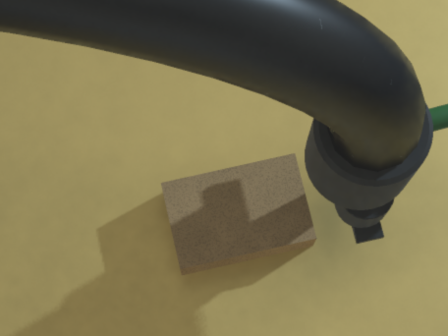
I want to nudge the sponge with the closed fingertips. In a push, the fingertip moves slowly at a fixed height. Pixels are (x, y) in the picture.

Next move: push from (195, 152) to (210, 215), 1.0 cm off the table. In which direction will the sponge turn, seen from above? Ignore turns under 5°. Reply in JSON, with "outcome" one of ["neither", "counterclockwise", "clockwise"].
{"outcome": "counterclockwise"}
